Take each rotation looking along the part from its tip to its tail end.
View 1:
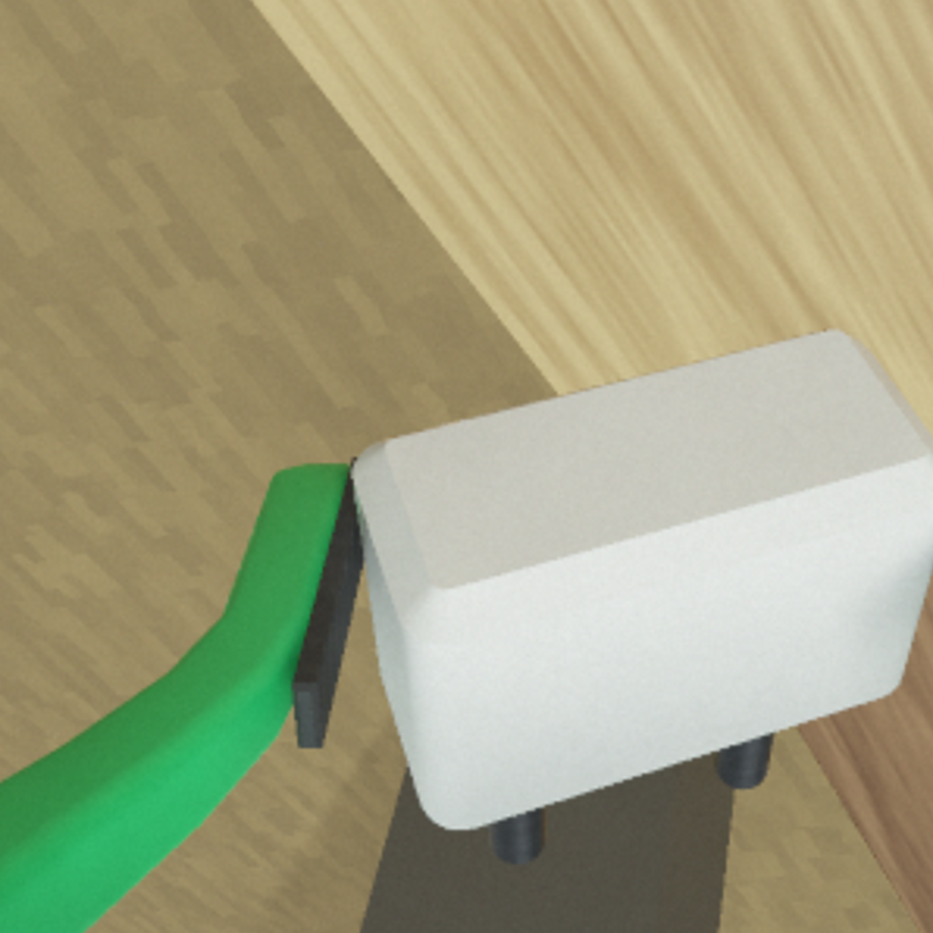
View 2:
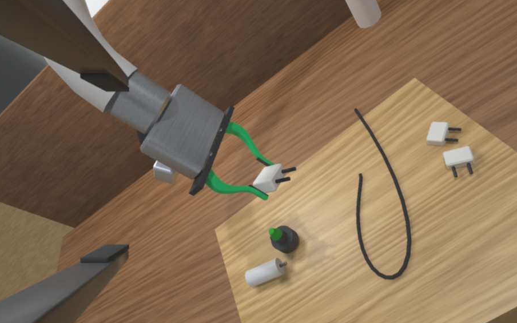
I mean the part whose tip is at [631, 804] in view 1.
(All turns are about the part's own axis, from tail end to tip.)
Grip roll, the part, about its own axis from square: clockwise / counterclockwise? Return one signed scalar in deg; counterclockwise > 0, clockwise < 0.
-19.1
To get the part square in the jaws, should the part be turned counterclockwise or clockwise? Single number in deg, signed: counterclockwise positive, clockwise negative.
19.1
